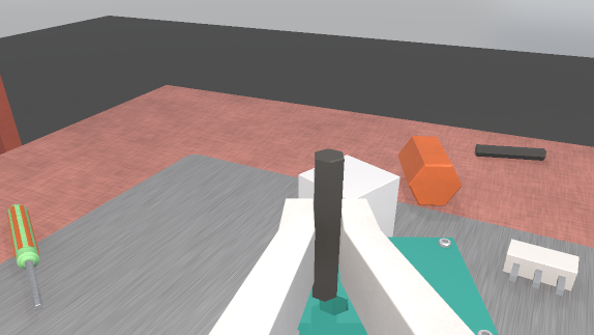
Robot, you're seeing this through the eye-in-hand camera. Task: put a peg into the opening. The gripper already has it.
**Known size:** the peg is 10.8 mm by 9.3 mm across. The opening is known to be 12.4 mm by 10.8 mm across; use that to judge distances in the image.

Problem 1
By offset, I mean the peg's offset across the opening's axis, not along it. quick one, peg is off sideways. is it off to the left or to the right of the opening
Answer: to the left
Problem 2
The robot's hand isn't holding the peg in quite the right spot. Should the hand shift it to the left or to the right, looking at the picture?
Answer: It should shift it to the right.
